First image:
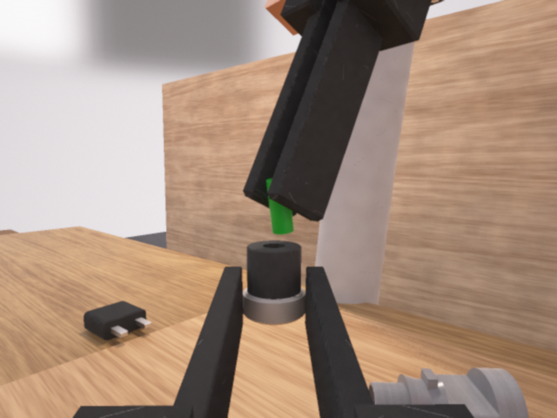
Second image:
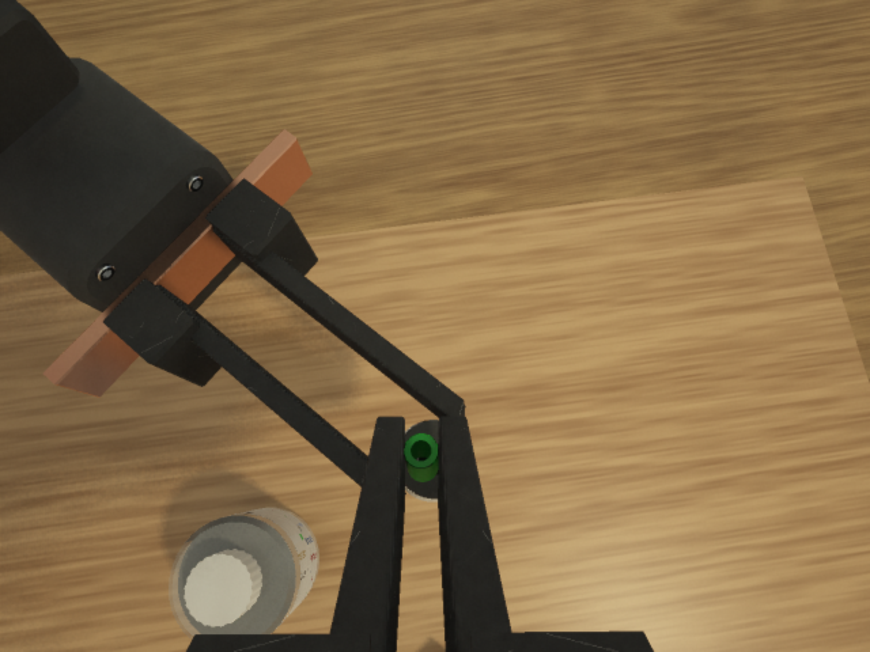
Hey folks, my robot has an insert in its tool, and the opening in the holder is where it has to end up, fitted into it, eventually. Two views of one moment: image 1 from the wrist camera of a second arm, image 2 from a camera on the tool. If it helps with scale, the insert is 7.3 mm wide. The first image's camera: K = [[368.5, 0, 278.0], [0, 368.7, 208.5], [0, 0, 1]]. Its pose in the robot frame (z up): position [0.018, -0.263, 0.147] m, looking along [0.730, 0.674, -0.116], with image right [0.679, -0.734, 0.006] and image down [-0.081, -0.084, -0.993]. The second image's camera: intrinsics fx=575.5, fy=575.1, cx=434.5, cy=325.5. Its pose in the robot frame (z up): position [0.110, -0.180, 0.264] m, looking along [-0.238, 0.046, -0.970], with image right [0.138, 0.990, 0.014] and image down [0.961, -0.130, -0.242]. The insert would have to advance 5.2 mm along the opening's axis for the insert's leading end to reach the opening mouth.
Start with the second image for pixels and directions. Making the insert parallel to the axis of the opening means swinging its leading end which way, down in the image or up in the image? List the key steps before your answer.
Leading end at x=422, y=466
10 mm back along its center line: x=421, y=457
If it were straight, that would be at x=422, y=465
The difference has a component of 7.7 px up in the image
At about 4.72 px/mm, that's 7.7 / 4.72 = 1.6 mm
Its rear end leans asin(1.6 / 10) = 9° that way, so its leading end points down in the image
So: Up
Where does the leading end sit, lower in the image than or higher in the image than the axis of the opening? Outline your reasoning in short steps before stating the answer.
Leading end at x=422, y=466, opening at x=434, y=458
Gap along the axis ≈ 5.2 mm
Pushed straight in, it lands at x=422, y=466
Its miss has a component of 7.4 px down in the image
Scale that way ≈ 4.23 px/mm
Offset = 7.4 / 4.23 = 1.7 mm
So: Lower
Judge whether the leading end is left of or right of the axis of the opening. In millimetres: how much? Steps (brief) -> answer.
Leading end at x=422, y=466, opening at x=434, y=458
Gap along the axis ≈ 5.2 mm
Pushed straight in, it lands at x=422, y=466
Its miss has a component of 11.5 px left
Scale that way ≈ 4.12 px/mm
Offset = 11.5 / 4.12 = 2.8 mm
So: Left, 2.8 mm
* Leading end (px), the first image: x=283, y=231
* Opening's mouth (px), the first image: x=274, y=245
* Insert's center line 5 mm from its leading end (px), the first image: x=281, y=217
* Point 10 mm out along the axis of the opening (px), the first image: x=274, y=216
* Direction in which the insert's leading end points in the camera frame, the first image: [0.11, 0.97, 0.23]
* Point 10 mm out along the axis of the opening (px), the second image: x=435, y=457
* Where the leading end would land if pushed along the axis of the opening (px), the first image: x=283, y=246
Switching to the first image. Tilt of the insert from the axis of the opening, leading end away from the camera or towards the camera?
Away
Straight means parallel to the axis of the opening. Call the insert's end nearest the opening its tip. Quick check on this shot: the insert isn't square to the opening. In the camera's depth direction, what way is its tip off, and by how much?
Away from the camera, 7°
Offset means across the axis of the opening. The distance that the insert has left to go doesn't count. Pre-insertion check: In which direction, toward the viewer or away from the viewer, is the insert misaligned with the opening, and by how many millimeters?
Toward the viewer, 1.0 mm
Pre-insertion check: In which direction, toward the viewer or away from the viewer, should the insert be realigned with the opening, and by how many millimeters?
Away from the viewer, 1.0 mm
